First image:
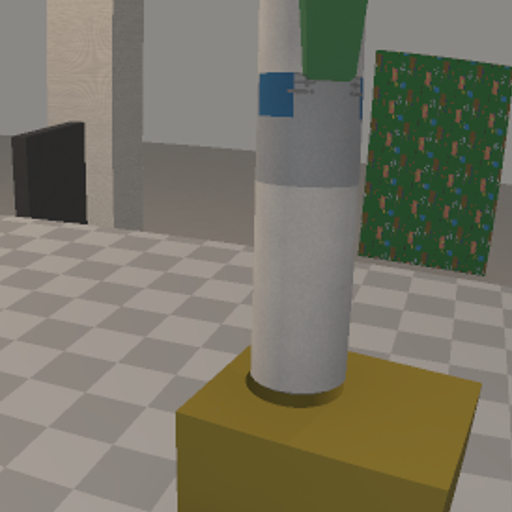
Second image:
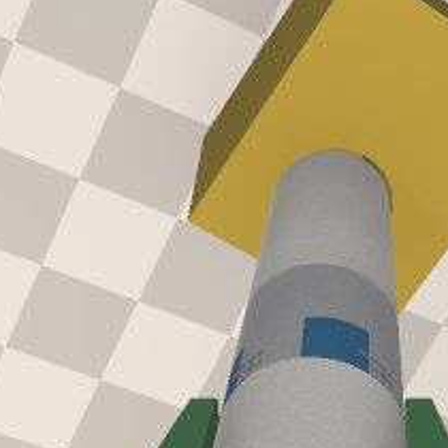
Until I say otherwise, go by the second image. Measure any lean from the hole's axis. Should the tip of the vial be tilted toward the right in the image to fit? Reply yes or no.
no
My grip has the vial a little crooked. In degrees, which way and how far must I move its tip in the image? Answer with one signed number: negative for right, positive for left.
5.8°
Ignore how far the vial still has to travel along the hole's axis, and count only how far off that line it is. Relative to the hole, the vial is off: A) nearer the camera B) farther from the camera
A
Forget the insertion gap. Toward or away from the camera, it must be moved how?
Away from the camera
